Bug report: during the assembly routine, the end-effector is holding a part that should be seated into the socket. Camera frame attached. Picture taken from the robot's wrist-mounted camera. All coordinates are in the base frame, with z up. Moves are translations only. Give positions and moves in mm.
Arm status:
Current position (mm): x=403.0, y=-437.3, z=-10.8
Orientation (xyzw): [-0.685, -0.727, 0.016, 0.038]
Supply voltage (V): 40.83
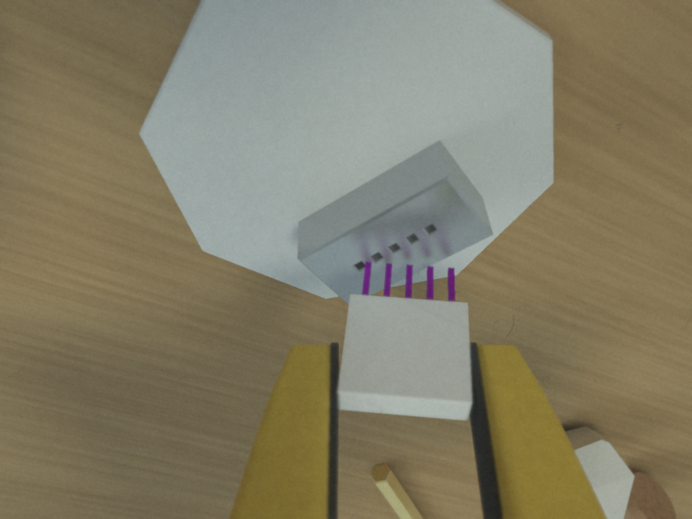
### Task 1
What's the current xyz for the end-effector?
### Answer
x=403.0, y=-437.3, z=-10.8
